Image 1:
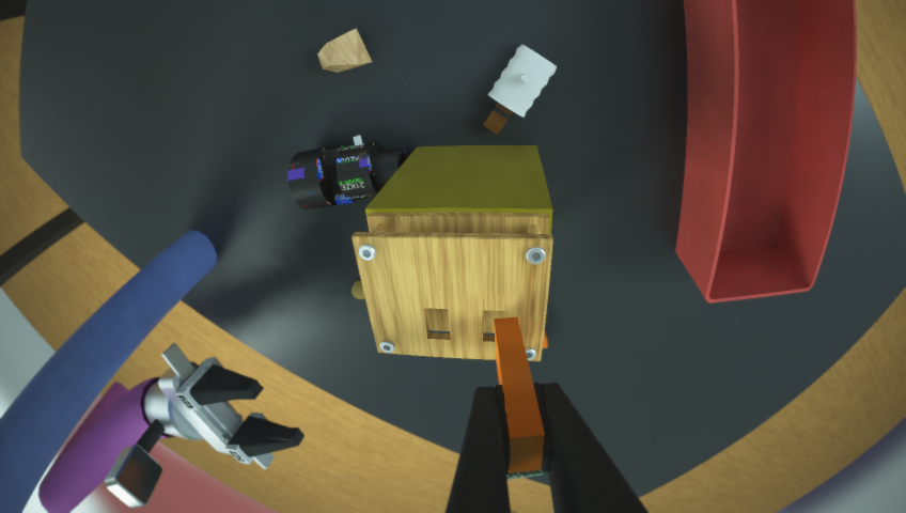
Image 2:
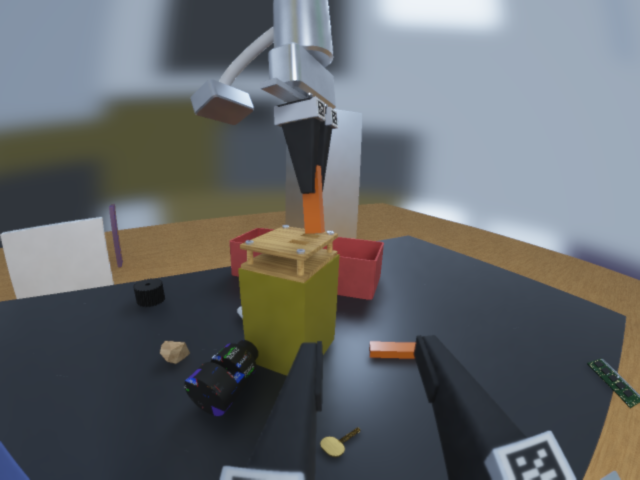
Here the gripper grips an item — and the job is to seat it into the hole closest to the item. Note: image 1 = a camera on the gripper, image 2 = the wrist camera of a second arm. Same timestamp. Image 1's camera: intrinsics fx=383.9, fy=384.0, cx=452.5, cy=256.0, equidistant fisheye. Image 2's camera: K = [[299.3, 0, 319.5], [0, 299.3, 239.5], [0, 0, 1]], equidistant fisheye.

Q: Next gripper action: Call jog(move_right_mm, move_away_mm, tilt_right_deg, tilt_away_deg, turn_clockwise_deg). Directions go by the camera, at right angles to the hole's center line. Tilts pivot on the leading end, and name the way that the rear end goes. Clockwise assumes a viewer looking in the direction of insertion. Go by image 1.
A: jog(-4.4, -2.2, -7, 9, 2)
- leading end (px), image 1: (506, 334)
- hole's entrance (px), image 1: (494, 326)
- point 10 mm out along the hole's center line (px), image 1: (493, 345)
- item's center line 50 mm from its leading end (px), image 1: (522, 434)
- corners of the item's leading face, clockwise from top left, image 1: (493, 318), (517, 317), (517, 350), (495, 351)
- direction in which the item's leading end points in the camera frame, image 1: [0.02, -0.37, 0.93]
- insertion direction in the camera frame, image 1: [0.14, -0.51, 0.85]
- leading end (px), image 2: (315, 232)
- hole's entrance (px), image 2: (310, 235)
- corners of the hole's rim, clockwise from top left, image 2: (299, 235), (304, 233), (320, 235), (316, 238)
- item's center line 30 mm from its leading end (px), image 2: (312, 198)
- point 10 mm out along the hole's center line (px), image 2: (310, 224)
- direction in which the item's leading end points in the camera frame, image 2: [0.07, 0.99, 0.11]
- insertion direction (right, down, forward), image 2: [-0.03, 0.96, 0.28]
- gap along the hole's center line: 1.8 mm
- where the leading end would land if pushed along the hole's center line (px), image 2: (314, 234)
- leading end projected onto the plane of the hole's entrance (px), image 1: (506, 331)
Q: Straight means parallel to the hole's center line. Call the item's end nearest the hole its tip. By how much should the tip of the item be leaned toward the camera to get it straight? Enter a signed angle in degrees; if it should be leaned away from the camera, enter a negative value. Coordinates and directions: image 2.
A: -10°
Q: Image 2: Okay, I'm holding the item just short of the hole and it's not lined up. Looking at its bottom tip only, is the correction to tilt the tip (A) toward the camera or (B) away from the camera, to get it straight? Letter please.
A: B
